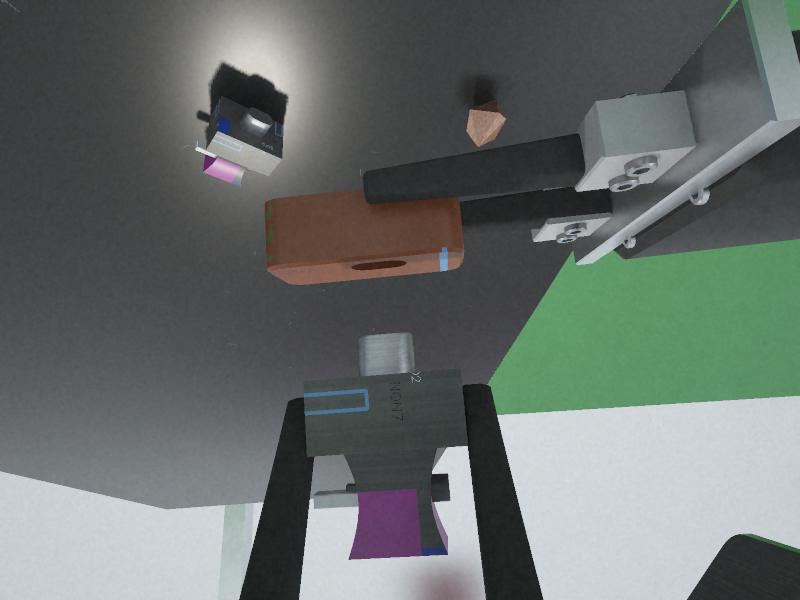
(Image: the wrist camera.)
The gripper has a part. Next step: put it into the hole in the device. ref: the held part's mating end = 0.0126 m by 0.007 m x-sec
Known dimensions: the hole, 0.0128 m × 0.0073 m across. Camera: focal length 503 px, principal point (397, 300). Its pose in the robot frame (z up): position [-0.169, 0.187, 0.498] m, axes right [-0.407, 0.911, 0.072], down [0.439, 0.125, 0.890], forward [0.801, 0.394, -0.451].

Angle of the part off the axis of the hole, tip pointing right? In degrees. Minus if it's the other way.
0
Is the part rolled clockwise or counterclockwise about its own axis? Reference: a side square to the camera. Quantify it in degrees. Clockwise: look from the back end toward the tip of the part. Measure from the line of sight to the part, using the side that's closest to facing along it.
Counterclockwise, 7 degrees
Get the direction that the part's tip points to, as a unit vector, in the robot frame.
[-0.28, -0.13, -0.95]
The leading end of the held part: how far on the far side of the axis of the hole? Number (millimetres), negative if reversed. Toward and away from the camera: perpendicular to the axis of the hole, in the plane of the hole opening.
0
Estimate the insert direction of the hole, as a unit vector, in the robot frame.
[-0.28, -0.14, -0.95]
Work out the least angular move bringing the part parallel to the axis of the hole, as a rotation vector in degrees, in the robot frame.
[0, 0, 0]
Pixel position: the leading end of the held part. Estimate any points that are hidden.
(384, 335)
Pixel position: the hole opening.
(378, 265)
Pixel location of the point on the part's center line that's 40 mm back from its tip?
(398, 523)
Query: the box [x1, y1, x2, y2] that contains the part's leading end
[358, 332, 410, 338]
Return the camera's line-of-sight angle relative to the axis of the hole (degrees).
77 degrees
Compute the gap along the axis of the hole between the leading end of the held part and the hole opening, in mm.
16 mm
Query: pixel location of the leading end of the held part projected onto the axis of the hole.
(384, 335)
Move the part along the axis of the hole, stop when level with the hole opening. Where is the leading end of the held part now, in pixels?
(378, 265)
